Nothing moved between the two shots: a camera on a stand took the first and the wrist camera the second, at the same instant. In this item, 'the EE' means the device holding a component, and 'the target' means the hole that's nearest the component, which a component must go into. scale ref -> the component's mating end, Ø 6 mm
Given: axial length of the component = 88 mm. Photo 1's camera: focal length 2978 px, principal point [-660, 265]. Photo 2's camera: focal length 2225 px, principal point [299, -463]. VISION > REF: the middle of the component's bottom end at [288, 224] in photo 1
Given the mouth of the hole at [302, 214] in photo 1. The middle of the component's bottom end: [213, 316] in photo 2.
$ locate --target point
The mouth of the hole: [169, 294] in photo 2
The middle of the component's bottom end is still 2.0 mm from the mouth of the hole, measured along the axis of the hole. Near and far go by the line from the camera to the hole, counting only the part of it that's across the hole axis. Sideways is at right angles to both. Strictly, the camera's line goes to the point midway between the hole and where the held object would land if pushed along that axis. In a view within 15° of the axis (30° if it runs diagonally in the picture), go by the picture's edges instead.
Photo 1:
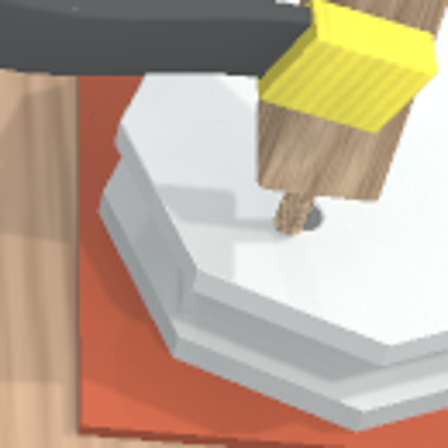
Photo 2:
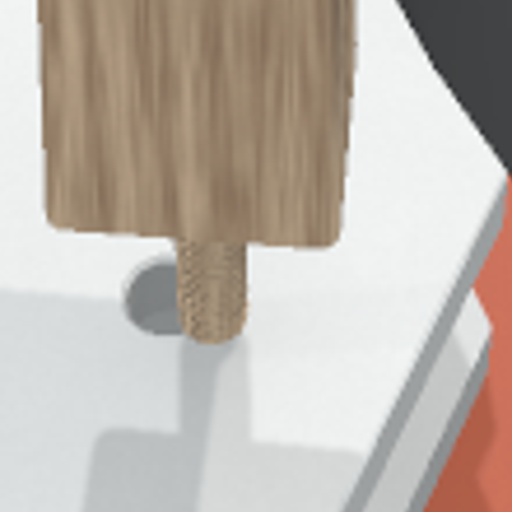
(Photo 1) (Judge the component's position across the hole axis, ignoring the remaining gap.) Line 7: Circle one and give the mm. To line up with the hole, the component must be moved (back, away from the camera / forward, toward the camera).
Back, away from the camera, 4.9 mm
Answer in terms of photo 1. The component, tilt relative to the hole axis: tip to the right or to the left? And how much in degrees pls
left, 1.9 degrees
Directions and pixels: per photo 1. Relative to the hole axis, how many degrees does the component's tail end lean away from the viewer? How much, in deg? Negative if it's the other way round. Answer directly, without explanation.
+1.3
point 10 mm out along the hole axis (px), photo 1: [312, 183]
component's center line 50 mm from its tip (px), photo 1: [351, 61]
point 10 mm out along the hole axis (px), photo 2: [166, 222]
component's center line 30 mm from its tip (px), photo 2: [206, 69]
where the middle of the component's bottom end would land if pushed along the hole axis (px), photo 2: [213, 330]
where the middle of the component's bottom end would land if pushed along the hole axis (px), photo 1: [286, 230]
